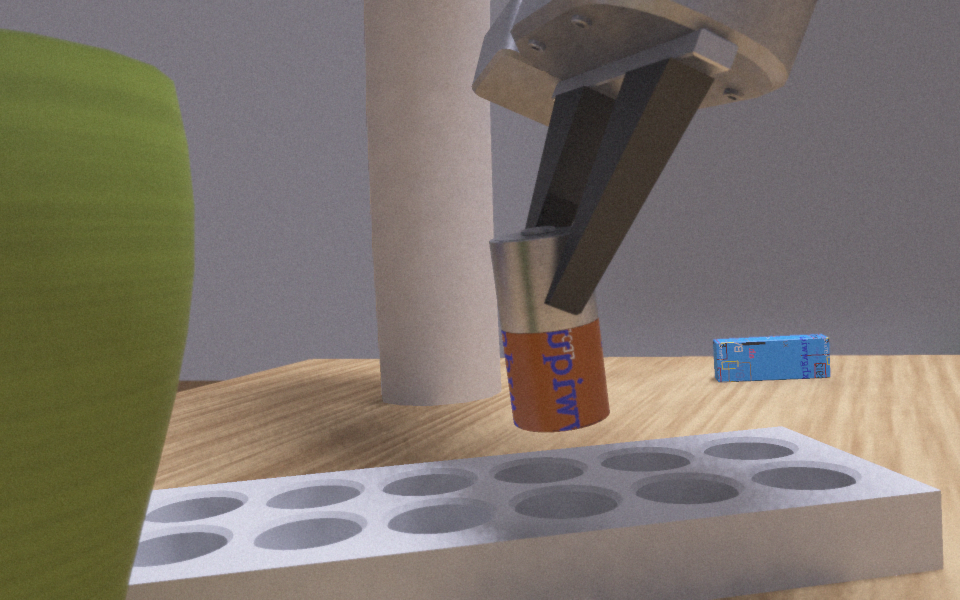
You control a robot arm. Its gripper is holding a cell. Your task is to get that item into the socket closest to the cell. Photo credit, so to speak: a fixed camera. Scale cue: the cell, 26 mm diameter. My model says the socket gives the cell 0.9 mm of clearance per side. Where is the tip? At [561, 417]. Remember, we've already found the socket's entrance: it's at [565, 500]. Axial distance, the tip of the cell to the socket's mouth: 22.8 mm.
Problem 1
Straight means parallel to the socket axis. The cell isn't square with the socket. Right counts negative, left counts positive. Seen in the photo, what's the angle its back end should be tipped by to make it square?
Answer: -4°
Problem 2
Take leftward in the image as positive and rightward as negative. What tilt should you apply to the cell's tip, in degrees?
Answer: 4°
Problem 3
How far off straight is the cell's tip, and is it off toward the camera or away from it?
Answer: 5°, away from the camera
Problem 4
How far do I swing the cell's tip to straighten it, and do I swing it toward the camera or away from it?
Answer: 5°, toward the camera
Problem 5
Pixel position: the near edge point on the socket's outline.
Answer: [566, 516]
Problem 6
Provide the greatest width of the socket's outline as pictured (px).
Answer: 102 px
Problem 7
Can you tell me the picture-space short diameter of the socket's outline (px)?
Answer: 30 px
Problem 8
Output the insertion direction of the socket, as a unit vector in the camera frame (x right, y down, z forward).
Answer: [0.07, 1.00, 0.06]
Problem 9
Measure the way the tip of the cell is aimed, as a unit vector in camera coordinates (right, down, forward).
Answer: [0.14, 0.98, 0.15]
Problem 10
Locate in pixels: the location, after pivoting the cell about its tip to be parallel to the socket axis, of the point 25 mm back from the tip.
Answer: [556, 325]
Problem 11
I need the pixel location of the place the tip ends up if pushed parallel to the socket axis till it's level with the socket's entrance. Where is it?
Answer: [566, 500]
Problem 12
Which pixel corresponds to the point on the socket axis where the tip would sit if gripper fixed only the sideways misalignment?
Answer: [560, 417]
